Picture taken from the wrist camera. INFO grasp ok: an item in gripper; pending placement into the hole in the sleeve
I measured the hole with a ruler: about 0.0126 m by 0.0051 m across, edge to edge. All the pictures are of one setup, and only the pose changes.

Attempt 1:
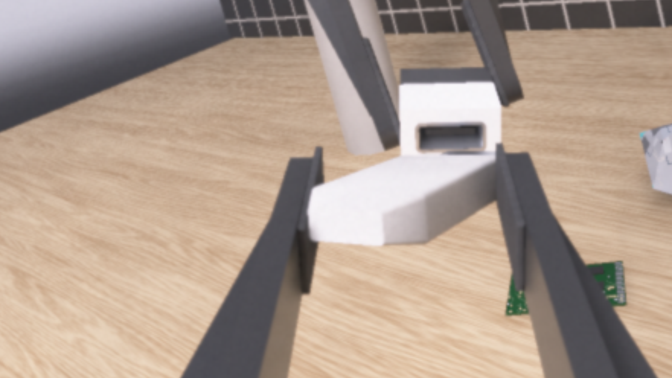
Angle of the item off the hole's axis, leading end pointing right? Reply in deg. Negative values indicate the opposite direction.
25
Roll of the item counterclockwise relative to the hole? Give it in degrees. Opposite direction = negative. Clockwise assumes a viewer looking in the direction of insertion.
7
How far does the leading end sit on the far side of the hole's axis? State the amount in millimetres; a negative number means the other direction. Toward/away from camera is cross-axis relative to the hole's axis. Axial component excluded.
2.2
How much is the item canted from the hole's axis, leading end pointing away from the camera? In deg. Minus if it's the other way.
20

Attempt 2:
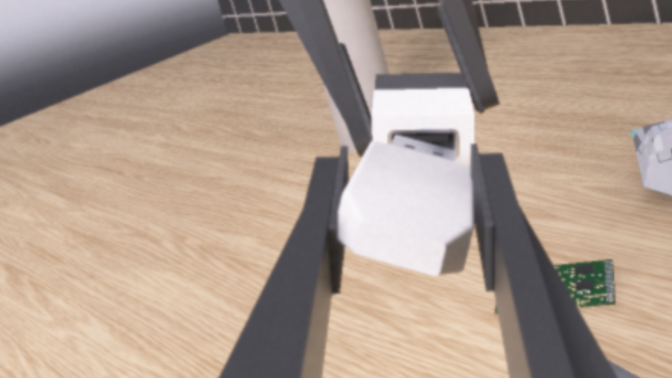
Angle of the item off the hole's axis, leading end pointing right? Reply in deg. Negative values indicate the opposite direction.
5
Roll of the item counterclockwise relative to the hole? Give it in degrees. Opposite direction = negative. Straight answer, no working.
-14
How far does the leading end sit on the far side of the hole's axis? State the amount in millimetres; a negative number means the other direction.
-0.1
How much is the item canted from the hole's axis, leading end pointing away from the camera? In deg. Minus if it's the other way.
12

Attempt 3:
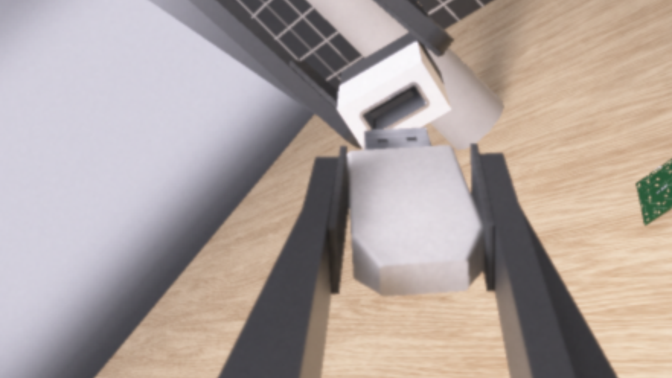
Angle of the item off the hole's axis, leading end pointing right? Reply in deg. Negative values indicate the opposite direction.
-3
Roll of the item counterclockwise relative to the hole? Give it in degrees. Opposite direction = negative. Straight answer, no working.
-29
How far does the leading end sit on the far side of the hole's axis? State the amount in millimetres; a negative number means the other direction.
1.7
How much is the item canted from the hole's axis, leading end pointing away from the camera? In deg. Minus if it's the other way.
2

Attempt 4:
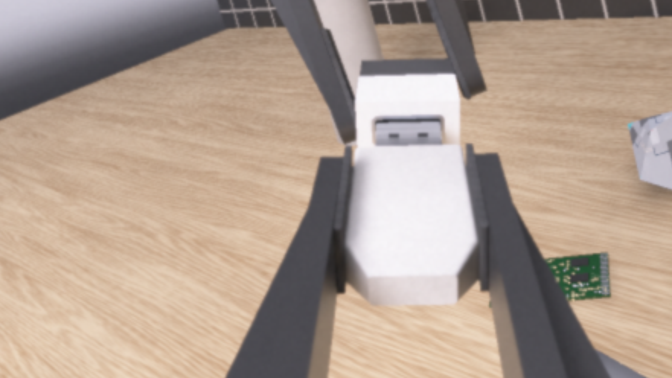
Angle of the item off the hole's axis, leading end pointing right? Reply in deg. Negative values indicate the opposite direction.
0
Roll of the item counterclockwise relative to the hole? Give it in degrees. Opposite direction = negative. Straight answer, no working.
0
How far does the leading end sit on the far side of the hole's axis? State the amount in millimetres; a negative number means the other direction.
0.0
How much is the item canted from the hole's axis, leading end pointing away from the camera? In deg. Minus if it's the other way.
0
